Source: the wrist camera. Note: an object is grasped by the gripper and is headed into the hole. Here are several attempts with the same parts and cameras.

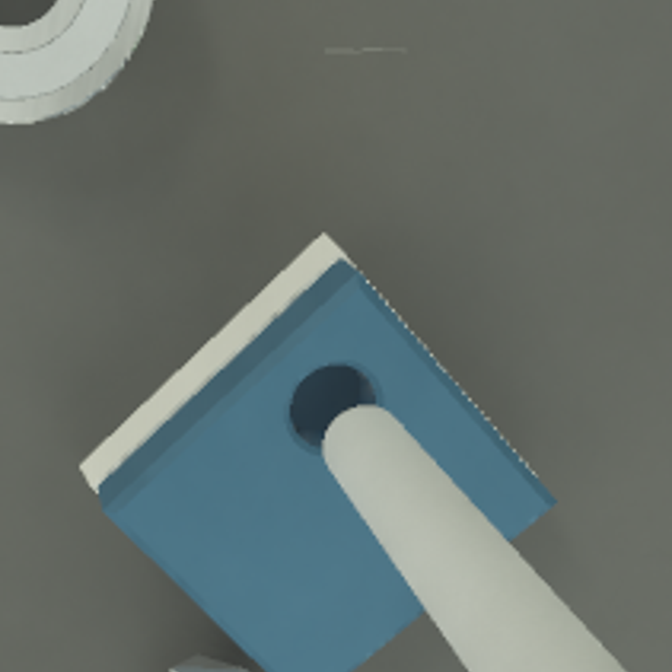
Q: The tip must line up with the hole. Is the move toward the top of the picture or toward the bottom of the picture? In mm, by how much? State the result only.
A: 0.0 mm
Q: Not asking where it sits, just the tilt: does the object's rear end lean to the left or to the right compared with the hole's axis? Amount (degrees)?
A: 0°
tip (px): x=362, y=444

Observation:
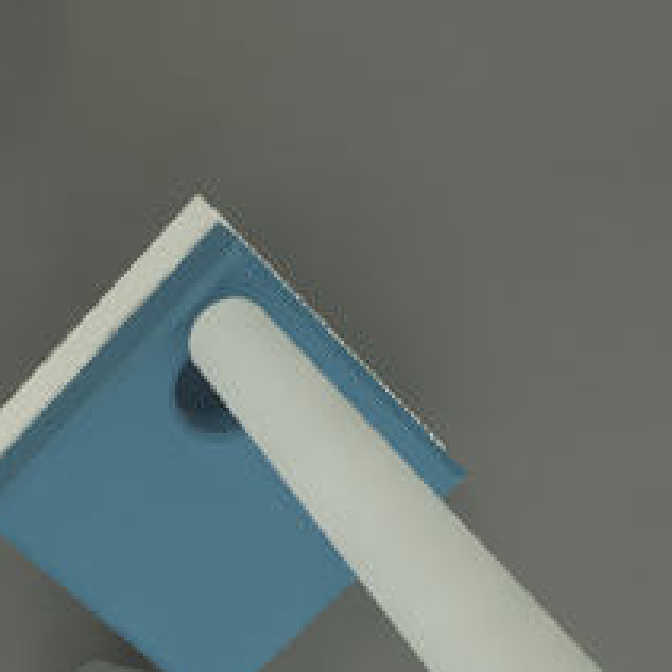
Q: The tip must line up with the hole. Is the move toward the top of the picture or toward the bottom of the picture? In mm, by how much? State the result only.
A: down, 7.9 mm
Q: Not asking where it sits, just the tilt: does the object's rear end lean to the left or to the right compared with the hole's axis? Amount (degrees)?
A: right, 4°
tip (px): x=229, y=338
